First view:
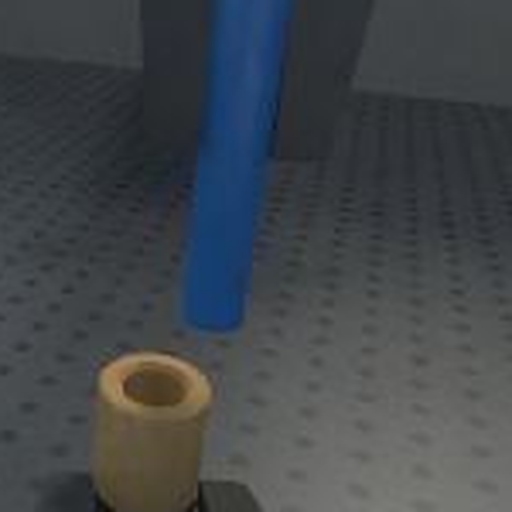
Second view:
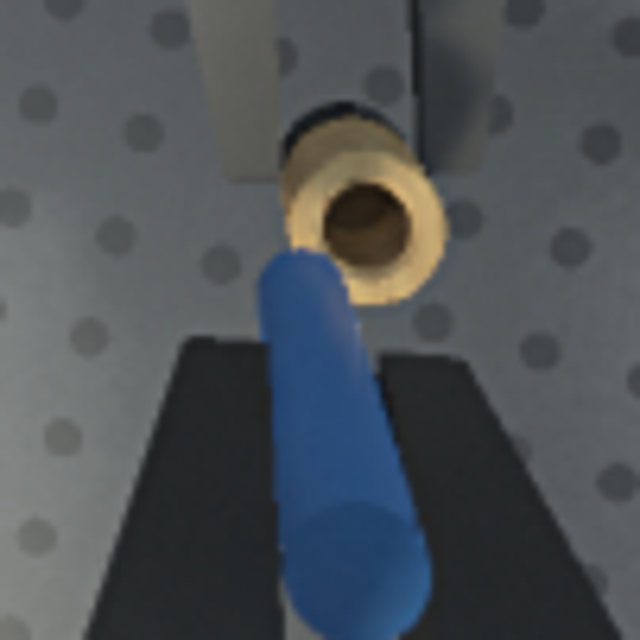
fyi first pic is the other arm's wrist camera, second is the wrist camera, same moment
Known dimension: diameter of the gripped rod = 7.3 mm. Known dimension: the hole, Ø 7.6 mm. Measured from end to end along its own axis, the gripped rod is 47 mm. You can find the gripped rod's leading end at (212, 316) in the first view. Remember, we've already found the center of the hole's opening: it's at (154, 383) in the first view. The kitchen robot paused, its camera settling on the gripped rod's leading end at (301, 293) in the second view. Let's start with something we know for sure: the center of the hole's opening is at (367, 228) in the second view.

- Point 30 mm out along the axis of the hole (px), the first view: (178, 144)
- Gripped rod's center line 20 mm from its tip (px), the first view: (233, 155)
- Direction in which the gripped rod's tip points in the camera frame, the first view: [-0.02, 0.89, 0.45]
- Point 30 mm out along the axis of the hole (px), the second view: (414, 345)
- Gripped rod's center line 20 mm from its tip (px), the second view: (319, 382)
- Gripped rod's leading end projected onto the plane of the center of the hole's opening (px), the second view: (296, 265)
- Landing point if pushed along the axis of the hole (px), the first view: (204, 372)

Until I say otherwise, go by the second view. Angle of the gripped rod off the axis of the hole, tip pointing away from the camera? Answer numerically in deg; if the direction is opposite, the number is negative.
0

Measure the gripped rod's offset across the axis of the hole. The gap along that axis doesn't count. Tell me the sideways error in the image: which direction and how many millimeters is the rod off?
Left, 6.7 mm

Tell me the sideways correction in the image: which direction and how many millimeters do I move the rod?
Right, 6.7 mm

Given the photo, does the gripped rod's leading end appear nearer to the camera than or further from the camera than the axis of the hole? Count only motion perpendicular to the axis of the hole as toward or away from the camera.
Further
